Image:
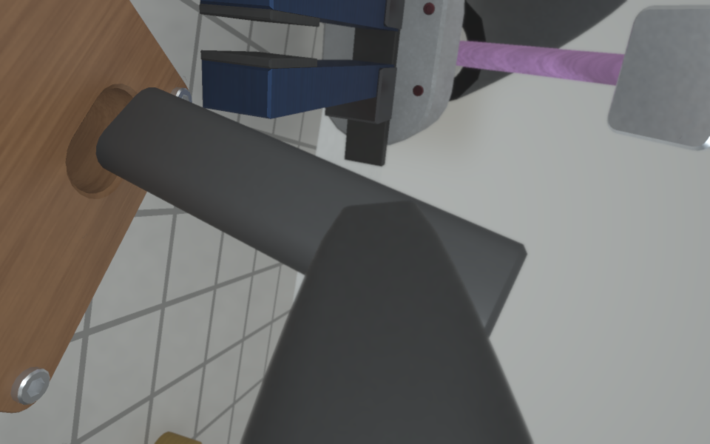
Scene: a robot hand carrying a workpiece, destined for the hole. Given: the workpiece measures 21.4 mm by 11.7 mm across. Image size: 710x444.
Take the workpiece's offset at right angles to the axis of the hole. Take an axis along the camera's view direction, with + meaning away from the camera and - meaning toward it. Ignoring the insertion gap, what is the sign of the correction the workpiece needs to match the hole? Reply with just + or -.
-

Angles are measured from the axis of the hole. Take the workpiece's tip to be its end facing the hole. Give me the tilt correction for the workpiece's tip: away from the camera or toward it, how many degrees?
Toward the camera, 7°

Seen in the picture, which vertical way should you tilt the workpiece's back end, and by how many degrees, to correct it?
Up, 13°

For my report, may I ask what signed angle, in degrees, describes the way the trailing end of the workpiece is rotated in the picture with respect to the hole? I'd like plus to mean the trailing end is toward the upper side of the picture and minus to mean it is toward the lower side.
-13°

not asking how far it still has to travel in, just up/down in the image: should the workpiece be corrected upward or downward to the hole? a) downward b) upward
a
